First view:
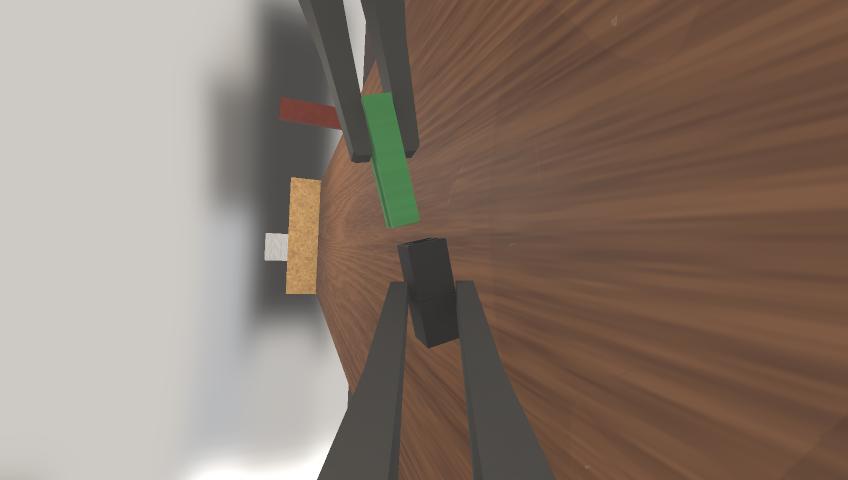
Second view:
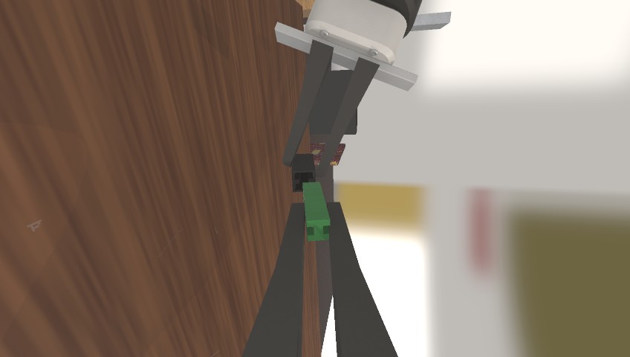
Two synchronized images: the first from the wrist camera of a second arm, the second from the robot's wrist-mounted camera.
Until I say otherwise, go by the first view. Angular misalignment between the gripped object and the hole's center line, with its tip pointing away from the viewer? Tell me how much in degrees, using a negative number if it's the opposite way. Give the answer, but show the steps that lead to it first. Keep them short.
Tip at (403, 224)
30 mm back along its center line: (383, 141)
If it were straight, that would be at (386, 140)
The difference has a component of 0.3 px toward the viewer
At about 0.6 px/mm, that's 0.3 / 0.6 = 0.5 mm
Its back end leans asin(0.5 / 30) = 1° that way, so its tip points away from the viewer
=> 1
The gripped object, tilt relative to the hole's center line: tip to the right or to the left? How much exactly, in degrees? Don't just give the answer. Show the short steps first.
Tip at (403, 224)
30 mm back along its center line: (383, 141)
If it were straight, that would be at (386, 140)
The difference has a component of 2.8 px to the left
At about 2.85 px/mm, that's 2.8 / 2.85 = 1.0 mm
Its back end leans asin(1.0 / 30) = 2° that way, so its tip points to the right
=> Right, 2°
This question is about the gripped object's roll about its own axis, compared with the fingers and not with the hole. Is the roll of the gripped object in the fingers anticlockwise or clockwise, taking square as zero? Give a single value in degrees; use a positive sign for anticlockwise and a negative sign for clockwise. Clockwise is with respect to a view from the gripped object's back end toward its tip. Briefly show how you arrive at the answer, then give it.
Across its tip, its midline runs from (390, 228) to (415, 221)
Square in the fingers, that would run from (390, 228) to (415, 221)
So it's rolled about 0°
=> 0
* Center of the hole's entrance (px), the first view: (420, 241)
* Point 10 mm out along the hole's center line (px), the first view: (414, 213)
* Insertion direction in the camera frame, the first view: [0.19, 0.97, 0.12]
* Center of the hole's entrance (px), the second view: (303, 181)
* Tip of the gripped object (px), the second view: (311, 190)
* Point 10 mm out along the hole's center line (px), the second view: (304, 187)
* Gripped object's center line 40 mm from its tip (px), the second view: (317, 225)
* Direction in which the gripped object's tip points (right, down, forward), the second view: [-0.09, -0.37, 0.92]
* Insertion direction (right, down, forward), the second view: [-0.05, -0.38, 0.92]
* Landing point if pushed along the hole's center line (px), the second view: (311, 185)
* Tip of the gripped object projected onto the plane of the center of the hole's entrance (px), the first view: (406, 243)
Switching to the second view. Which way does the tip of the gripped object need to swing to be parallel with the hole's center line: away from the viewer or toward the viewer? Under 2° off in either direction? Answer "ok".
ok
